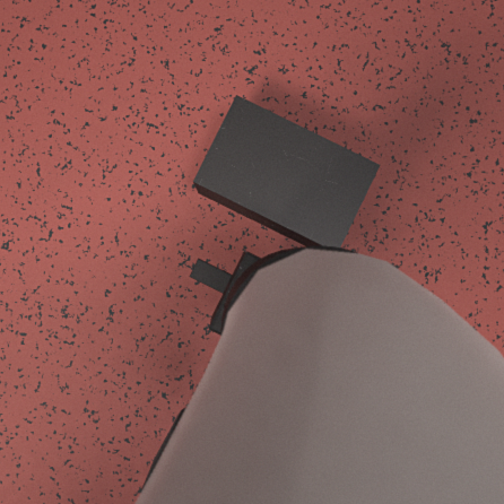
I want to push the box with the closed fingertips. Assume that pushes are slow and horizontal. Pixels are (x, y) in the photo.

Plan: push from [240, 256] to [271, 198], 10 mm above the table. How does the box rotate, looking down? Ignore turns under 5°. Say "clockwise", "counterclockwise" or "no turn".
no turn
